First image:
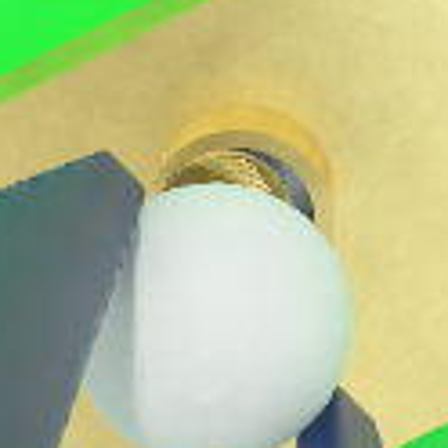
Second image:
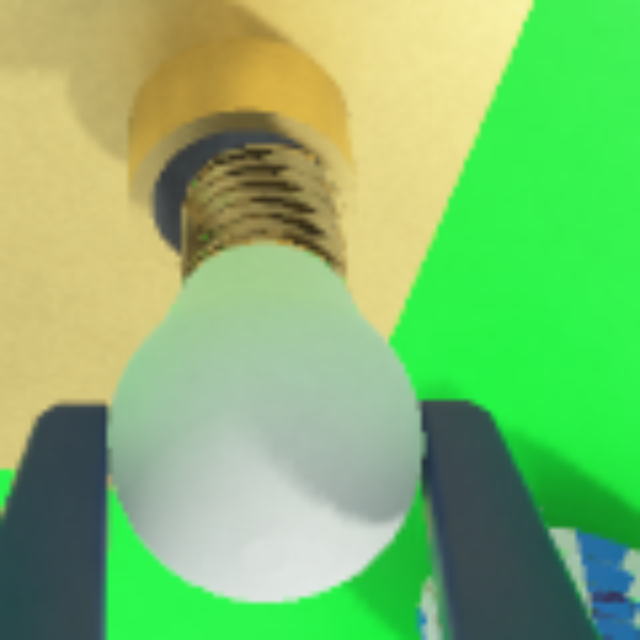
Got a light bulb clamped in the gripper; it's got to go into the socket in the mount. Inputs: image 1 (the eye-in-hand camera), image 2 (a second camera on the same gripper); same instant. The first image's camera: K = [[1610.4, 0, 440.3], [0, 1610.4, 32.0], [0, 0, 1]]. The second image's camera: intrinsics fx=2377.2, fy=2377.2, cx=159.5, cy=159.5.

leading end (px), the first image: (226, 211)
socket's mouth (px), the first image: (239, 221)
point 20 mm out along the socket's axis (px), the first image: (224, 301)
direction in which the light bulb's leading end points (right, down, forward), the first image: [-0.09, -0.22, 0.97]
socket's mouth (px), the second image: (242, 203)
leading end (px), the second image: (263, 205)
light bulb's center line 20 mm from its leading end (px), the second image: (264, 389)
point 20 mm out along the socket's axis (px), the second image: (253, 388)
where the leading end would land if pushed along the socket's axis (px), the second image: (263, 202)
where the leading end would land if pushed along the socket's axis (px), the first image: (226, 210)
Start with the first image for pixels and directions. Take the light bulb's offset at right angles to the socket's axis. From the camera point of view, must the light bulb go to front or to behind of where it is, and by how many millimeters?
To behind, 0.8 mm
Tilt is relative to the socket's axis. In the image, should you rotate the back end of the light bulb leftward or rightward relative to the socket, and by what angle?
Leftward, 1.7°
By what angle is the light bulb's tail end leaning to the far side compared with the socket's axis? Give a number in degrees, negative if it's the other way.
1.3
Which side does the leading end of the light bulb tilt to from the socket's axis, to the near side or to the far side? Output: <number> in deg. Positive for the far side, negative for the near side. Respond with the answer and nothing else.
-1.3
